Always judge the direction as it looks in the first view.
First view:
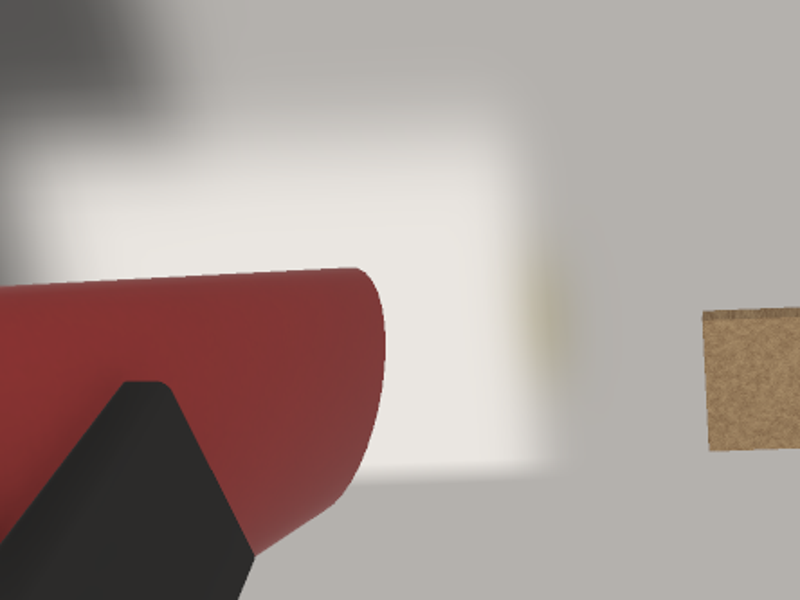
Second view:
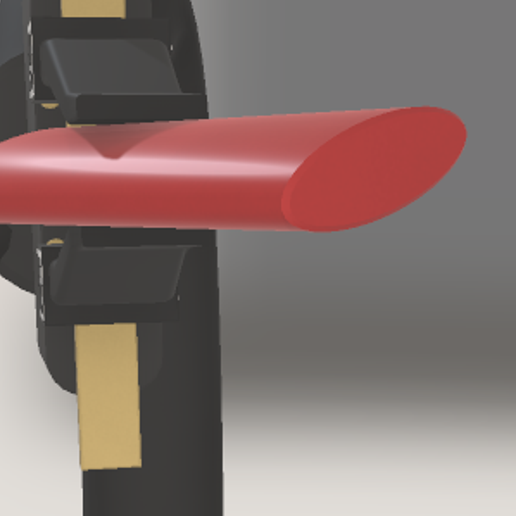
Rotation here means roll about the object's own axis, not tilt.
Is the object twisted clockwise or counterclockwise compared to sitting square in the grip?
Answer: Clockwise
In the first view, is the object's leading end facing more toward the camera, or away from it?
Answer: Away
